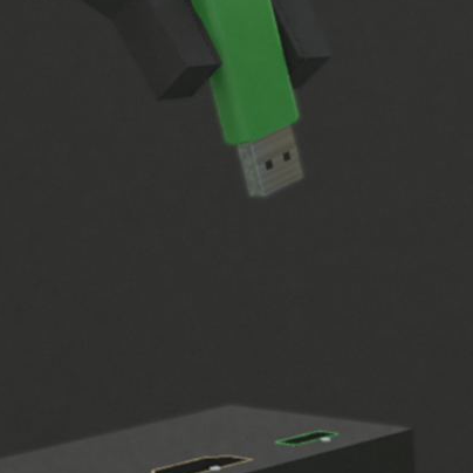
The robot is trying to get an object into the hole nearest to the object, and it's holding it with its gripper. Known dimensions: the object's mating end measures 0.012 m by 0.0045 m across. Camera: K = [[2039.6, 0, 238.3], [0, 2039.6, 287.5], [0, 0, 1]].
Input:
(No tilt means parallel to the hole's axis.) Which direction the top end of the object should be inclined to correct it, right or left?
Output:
It should be inclined to the right.
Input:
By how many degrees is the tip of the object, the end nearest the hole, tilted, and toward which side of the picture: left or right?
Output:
10° to the right
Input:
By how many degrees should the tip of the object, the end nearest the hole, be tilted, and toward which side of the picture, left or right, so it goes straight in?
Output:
10° to the left
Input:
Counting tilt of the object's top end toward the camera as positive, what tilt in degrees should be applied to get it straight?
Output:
-10°
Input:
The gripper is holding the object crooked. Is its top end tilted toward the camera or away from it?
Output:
toward
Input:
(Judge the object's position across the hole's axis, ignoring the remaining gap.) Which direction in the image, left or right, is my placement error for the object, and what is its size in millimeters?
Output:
Left, 3.3 mm
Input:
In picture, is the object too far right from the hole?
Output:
No
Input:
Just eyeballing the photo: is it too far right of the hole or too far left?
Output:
It's too far left.
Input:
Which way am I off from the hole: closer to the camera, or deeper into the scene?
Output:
Closer to the camera.
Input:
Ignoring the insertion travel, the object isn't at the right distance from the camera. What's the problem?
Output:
It's too close to the camera.
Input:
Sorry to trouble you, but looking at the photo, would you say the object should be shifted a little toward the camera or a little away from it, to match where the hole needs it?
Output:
away
